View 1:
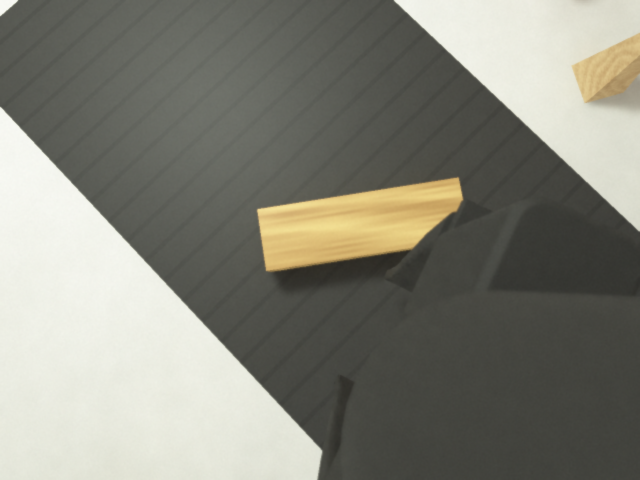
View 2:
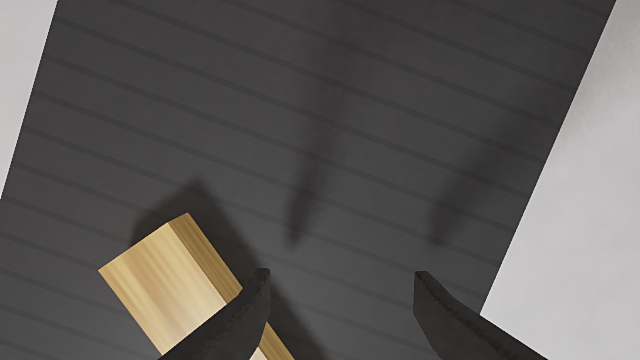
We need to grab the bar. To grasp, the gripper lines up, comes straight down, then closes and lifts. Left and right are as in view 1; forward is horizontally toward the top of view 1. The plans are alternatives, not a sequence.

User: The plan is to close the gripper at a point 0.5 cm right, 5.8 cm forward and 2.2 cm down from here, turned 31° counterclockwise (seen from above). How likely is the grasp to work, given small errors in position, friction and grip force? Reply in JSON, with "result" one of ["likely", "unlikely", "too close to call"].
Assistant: {"result": "too close to call"}

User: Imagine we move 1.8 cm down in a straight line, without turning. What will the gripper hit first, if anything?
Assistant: Nothing

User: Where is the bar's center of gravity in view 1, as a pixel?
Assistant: (361, 226)

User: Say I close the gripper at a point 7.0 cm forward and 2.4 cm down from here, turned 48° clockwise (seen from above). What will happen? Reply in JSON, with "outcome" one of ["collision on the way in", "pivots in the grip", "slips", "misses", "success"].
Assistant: {"outcome": "collision on the way in"}

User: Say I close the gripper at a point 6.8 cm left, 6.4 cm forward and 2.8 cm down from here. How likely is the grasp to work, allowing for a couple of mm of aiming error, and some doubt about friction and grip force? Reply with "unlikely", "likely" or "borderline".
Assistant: unlikely

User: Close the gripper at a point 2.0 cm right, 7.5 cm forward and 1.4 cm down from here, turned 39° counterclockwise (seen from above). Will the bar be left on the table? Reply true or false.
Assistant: false

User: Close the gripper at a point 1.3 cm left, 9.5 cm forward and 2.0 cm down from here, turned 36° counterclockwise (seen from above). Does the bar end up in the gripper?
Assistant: No

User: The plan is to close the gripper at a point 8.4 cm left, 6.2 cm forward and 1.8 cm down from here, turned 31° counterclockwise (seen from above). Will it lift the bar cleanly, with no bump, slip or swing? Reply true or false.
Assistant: false

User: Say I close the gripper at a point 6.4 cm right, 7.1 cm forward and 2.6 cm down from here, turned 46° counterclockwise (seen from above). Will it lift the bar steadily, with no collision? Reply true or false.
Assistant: false

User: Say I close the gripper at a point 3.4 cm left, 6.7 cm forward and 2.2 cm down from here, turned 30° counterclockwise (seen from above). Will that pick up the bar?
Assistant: Yes.

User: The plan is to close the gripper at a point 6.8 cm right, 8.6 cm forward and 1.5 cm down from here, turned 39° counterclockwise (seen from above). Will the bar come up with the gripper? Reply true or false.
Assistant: false

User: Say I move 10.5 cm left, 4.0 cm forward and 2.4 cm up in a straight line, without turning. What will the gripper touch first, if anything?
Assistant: Nothing
